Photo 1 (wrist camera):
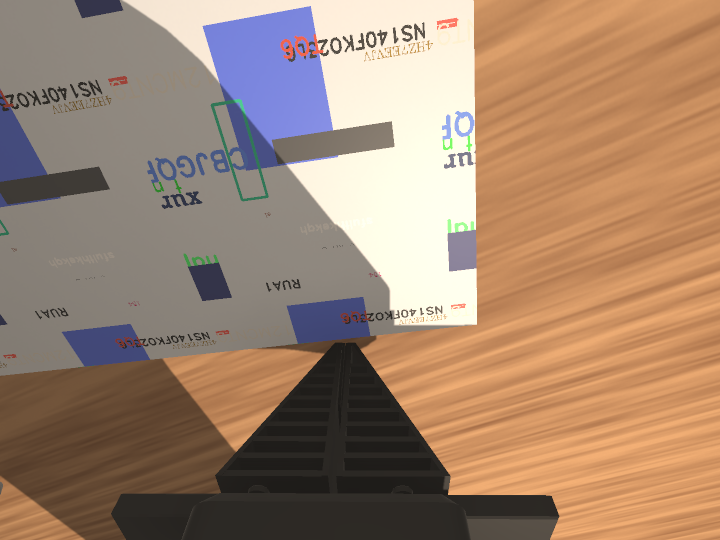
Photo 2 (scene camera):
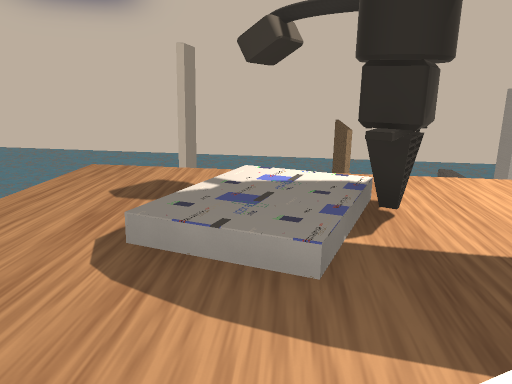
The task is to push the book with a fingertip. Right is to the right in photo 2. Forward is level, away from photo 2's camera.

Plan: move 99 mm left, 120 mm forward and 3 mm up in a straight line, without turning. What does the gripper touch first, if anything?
The book
